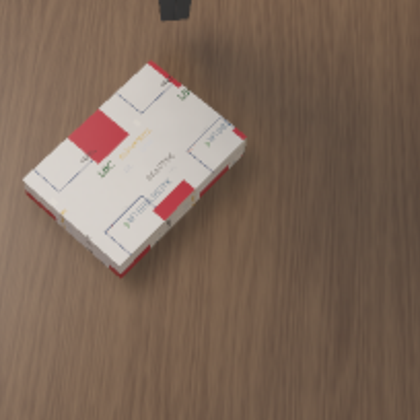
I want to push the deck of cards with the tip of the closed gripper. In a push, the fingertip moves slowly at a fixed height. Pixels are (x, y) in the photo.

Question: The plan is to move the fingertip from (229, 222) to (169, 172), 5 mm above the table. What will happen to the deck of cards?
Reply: It slides, and turns counterclockwise by about 15° (seen from above).
